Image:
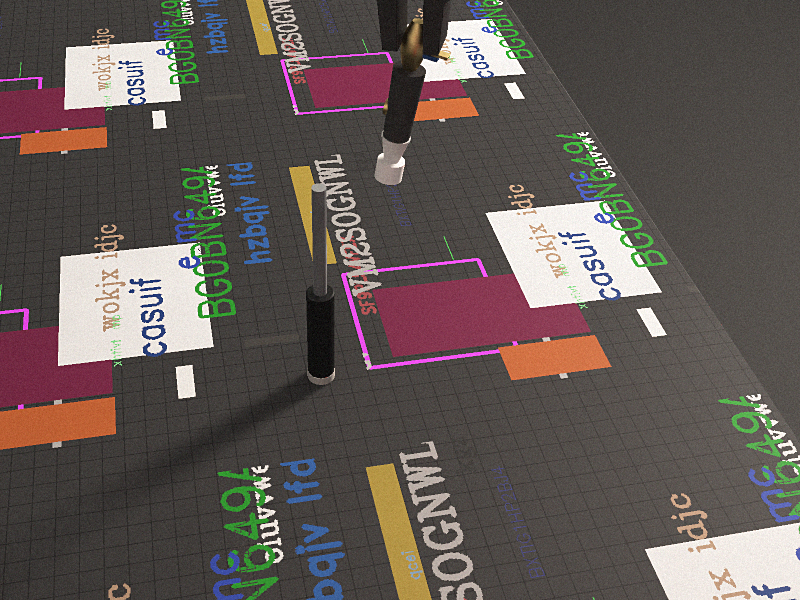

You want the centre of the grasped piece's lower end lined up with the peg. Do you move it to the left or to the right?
left

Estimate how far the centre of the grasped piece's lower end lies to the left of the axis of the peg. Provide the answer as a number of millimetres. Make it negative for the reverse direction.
-31.1

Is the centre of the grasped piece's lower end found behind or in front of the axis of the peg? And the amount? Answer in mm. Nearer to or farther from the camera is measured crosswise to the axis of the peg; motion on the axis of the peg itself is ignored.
7.3 mm behind

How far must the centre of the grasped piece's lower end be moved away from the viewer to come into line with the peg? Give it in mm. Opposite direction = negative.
-7.3

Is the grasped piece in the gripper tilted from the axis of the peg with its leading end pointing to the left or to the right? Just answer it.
left

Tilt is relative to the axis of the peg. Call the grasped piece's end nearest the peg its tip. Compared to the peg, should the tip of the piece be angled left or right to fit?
Right.

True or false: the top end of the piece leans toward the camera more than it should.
False

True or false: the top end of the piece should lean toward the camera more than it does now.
True

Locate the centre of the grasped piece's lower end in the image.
x=387, y=177

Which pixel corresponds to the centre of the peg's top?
x=318, y=187

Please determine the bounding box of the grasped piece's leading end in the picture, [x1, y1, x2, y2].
[374, 170, 401, 185]

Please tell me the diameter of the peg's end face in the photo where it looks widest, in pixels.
15

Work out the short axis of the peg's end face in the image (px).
9

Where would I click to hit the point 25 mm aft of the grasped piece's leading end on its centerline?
x=397, y=130

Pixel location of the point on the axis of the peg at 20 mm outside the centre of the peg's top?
x=318, y=149
